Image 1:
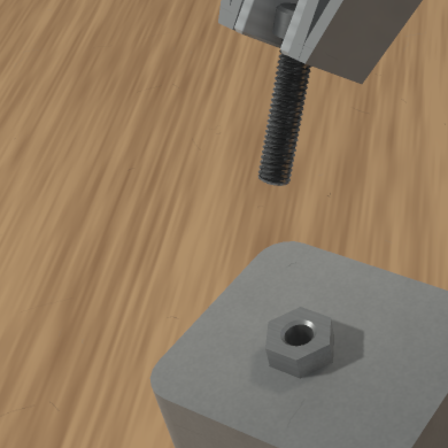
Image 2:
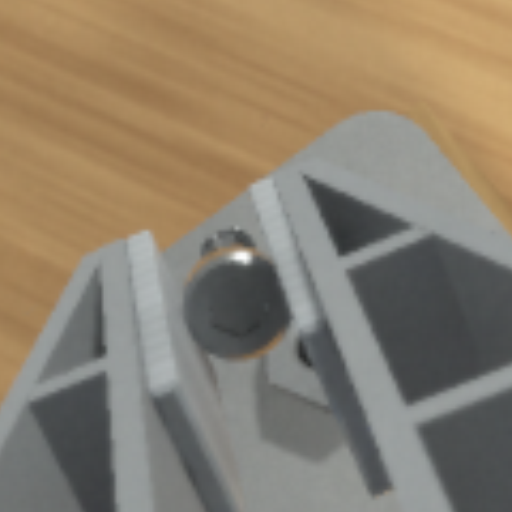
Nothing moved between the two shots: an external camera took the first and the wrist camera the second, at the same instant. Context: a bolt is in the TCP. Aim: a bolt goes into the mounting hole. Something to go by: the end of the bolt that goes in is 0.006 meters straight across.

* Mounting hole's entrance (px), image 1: (298, 332)
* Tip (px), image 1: (273, 180)
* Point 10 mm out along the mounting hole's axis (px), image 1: (291, 299)
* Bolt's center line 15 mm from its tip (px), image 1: (288, 99)
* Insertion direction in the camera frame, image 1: [0.07, 0.72, 0.69]
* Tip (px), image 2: (230, 256)
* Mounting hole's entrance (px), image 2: (320, 343)
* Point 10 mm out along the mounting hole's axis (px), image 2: (310, 325)
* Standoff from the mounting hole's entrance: 43 mm
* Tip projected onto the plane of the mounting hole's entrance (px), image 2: (287, 349)
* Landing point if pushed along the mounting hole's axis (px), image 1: (307, 343)

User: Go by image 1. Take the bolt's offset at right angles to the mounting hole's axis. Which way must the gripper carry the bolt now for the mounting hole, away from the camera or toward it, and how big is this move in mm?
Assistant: Away from the camera, 4 mm.

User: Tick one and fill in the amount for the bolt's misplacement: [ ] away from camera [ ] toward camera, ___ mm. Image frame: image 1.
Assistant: Toward camera, 4 mm

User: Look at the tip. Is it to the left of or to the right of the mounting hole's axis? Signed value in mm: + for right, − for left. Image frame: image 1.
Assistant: +1

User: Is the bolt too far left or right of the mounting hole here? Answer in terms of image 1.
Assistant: right

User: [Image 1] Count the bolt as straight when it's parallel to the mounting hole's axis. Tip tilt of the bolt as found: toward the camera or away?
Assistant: As found, the tip is tilted 16° toward the camera.

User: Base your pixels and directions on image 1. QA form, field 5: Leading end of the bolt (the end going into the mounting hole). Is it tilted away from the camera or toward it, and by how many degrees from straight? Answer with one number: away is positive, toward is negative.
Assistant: -16°

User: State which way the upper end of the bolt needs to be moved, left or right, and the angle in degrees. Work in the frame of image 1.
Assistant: Left, 21 degrees

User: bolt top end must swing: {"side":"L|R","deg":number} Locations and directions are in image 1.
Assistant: {"side":"L","deg":21}
